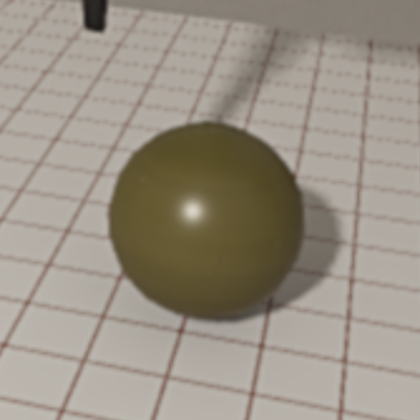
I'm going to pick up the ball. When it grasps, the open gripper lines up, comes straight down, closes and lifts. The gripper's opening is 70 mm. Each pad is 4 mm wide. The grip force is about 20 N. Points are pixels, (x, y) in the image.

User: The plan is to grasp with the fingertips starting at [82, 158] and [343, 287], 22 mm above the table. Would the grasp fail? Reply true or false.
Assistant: false
